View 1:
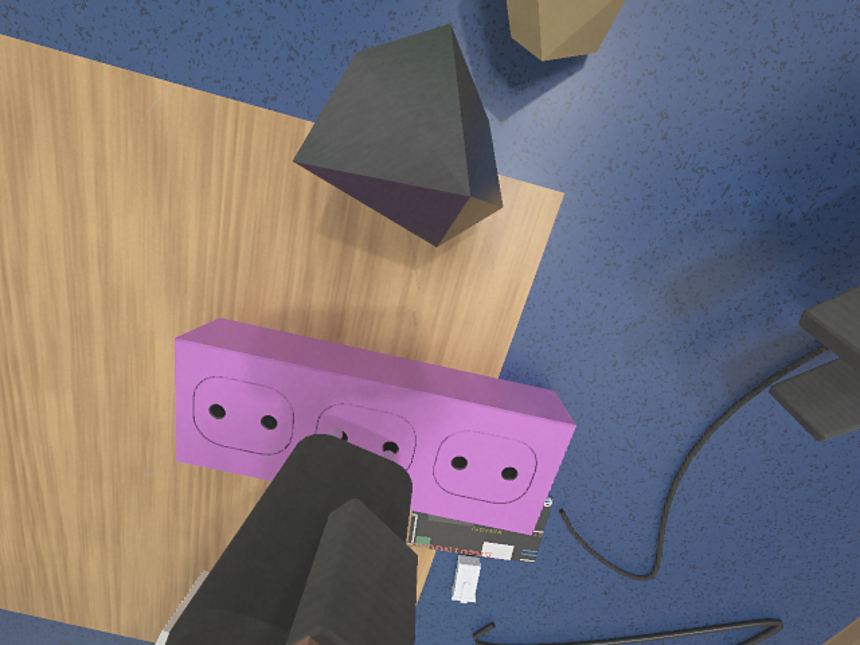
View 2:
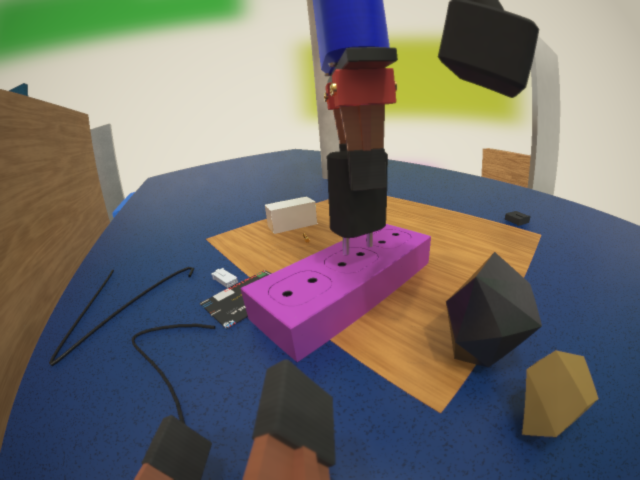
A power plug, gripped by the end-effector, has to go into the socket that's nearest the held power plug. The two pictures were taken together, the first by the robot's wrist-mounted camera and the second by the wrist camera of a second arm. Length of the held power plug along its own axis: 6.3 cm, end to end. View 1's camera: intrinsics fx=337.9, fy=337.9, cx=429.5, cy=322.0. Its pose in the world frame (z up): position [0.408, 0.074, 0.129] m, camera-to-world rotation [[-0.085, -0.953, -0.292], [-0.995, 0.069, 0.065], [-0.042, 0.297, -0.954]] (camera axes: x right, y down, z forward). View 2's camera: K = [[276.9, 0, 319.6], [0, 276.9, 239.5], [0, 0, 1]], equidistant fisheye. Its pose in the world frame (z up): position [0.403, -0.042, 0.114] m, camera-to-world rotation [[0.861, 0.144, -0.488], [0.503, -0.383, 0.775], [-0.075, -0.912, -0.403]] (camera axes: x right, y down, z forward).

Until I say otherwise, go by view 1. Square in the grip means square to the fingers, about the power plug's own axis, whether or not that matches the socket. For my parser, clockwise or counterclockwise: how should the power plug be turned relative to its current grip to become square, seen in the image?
clockwise
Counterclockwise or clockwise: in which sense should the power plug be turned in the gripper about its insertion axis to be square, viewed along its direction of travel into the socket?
Clockwise
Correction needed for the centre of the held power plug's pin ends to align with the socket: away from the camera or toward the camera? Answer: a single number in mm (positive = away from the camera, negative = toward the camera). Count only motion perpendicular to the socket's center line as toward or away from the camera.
6.4
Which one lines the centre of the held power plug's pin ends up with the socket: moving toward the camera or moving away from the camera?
away
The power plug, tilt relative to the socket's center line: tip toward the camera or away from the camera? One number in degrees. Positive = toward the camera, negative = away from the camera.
-2
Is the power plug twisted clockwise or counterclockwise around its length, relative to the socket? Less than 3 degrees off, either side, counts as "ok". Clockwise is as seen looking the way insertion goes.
clockwise
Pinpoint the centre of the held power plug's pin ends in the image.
[362, 444]
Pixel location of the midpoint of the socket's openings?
[364, 443]
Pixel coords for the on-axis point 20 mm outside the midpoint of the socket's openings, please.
[350, 484]
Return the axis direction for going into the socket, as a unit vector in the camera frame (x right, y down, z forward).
[0.04, -0.30, 0.95]
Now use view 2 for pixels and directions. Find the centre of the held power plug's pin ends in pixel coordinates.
[358, 250]
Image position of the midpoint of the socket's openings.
[351, 259]
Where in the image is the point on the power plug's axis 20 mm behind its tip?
[358, 221]
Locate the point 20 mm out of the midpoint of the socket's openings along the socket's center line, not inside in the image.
[350, 231]
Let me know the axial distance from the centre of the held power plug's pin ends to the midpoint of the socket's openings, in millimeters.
8.8
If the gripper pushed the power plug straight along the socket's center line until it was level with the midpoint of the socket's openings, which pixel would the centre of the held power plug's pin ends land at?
[358, 262]
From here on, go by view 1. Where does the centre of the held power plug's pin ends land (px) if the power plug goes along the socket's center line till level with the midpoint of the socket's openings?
[368, 428]
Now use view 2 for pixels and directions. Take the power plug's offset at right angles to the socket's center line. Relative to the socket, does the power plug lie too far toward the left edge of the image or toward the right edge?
It lies too far toward the right edge.
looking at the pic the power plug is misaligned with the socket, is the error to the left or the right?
to the right
